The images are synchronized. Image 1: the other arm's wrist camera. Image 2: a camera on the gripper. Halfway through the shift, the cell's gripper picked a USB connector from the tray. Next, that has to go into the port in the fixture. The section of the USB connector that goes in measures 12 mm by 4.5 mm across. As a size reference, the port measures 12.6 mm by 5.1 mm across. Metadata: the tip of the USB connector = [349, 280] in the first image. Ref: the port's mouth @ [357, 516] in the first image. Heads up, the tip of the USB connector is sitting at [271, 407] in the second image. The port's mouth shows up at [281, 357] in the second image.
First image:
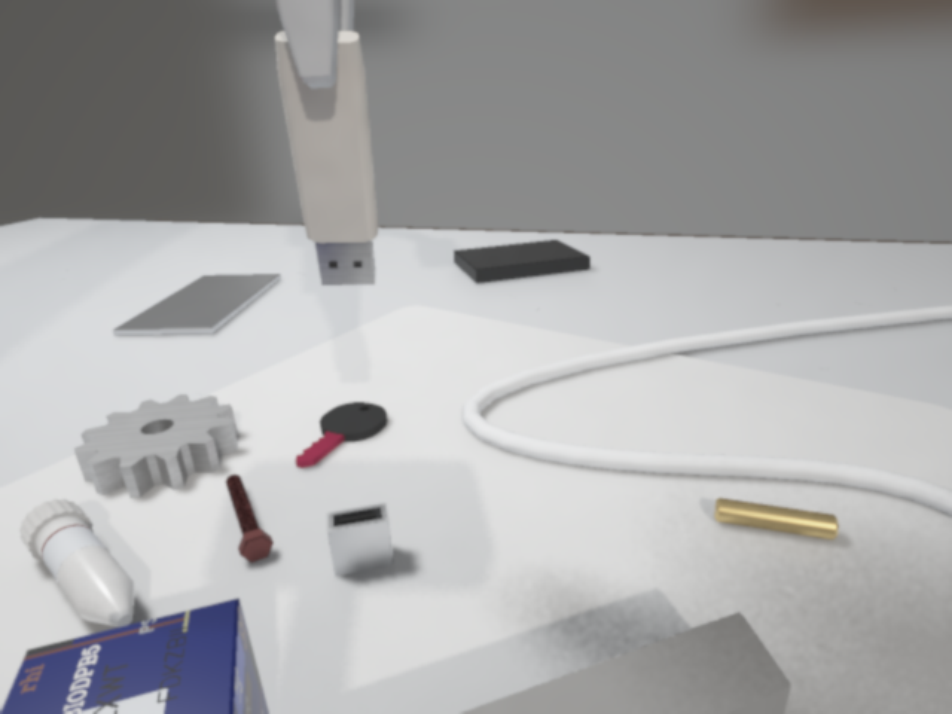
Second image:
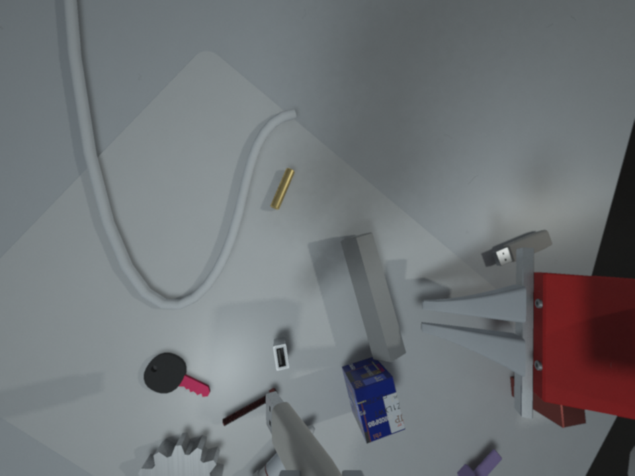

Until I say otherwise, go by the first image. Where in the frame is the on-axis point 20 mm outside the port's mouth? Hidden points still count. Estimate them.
[348, 451]
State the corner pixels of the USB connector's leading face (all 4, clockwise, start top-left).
[323, 274], [376, 274], [375, 285], [321, 286]
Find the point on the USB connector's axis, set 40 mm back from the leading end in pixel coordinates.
[325, 100]
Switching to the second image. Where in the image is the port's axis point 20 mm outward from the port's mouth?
[281, 371]
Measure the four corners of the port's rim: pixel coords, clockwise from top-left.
[275, 348], [283, 346], [286, 366], [278, 367]
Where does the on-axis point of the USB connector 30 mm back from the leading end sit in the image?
[300, 453]
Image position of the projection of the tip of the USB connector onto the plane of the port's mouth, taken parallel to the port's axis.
[273, 350]
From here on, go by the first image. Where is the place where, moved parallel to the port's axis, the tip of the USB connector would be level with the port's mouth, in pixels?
[377, 504]
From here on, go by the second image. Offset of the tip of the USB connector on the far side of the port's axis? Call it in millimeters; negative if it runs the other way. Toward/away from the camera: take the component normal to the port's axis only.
-4.8
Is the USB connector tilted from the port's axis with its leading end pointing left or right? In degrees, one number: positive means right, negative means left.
-19
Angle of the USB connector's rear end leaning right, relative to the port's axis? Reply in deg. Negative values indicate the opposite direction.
19
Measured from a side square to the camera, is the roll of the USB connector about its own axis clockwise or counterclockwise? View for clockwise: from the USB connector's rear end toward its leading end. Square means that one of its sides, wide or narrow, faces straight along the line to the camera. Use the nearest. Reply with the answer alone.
Clockwise
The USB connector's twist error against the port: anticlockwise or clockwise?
The twist error is clockwise.
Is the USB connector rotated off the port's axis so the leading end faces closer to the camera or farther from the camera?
Farther
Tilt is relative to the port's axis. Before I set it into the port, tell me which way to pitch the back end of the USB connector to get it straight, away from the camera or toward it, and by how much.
Away from the camera by 3°
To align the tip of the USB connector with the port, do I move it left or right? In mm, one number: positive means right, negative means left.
4.9
